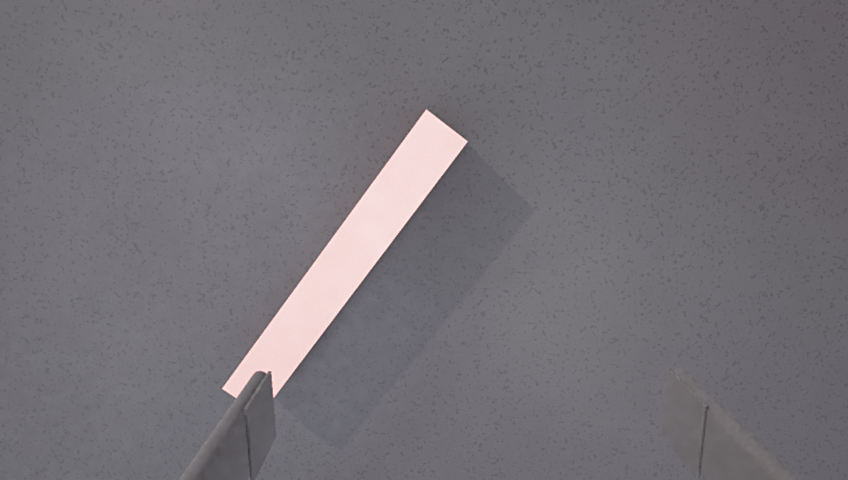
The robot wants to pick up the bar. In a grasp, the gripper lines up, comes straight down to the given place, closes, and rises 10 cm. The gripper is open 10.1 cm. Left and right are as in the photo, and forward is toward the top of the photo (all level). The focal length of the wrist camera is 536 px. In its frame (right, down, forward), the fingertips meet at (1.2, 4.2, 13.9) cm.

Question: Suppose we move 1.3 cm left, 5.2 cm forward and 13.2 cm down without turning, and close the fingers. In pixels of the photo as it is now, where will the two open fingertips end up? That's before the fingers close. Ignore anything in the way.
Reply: (316, 166) and (527, 164)

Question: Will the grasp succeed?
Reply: Yes
